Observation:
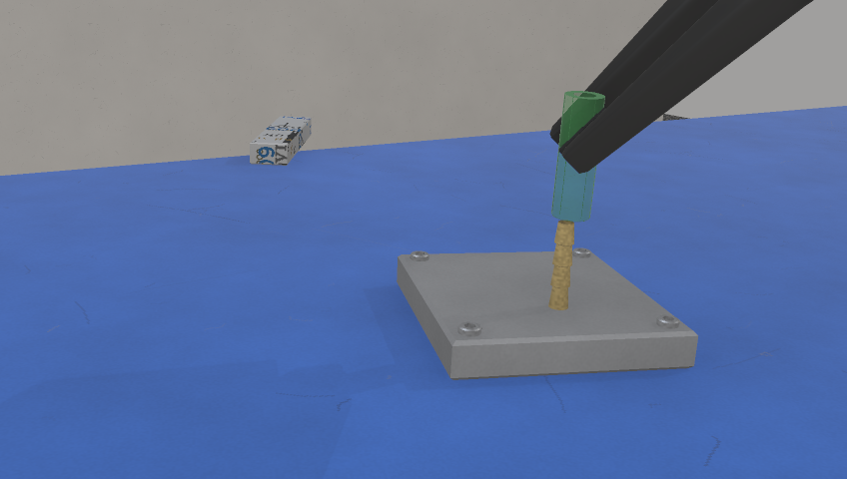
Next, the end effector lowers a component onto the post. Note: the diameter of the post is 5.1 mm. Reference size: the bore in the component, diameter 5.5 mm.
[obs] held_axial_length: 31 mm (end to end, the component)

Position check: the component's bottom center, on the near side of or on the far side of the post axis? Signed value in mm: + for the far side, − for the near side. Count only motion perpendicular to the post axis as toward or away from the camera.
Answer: 0.7
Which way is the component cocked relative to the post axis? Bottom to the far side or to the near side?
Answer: far side
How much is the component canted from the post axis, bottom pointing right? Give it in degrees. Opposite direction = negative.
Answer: -1
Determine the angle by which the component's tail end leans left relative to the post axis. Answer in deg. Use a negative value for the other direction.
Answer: -1
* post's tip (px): (566, 222)
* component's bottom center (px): (570, 216)
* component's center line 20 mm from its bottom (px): (579, 138)
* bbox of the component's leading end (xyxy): [551, 209, 589, 222]
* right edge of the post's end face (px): (574, 222)
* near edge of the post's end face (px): (566, 224)
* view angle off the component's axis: 72°
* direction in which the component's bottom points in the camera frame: [-0.06, 0.94, 0.35]
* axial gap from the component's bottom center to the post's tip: 1.5 mm
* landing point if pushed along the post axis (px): (570, 221)
